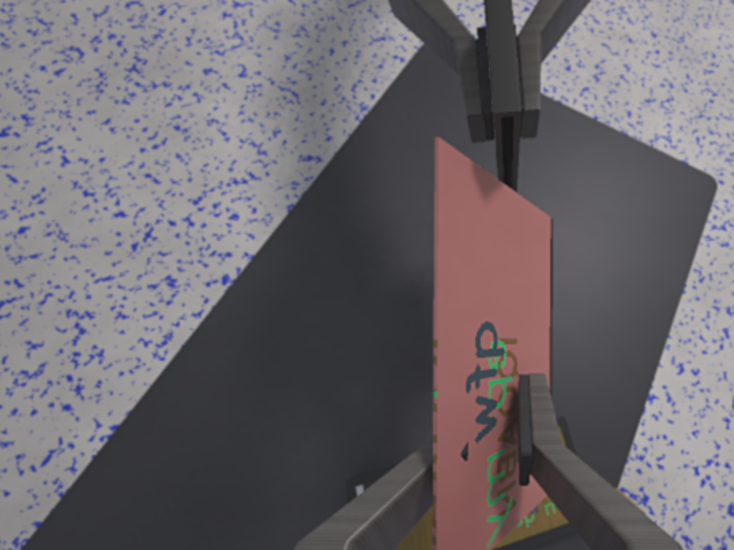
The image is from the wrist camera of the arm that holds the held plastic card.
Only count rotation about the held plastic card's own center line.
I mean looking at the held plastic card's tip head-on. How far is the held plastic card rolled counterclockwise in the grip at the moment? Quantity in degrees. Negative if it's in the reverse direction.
-30

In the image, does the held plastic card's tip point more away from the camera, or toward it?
Away
